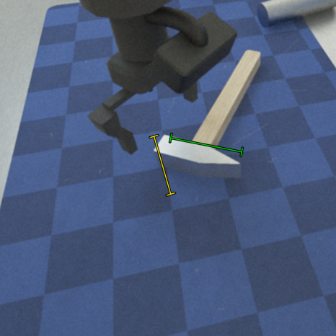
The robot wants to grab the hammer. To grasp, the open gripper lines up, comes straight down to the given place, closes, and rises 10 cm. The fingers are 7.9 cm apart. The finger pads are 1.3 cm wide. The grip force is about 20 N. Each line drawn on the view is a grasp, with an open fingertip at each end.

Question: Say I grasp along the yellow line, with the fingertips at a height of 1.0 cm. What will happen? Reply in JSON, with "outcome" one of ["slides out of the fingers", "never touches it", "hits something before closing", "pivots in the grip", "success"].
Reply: {"outcome": "slides out of the fingers"}
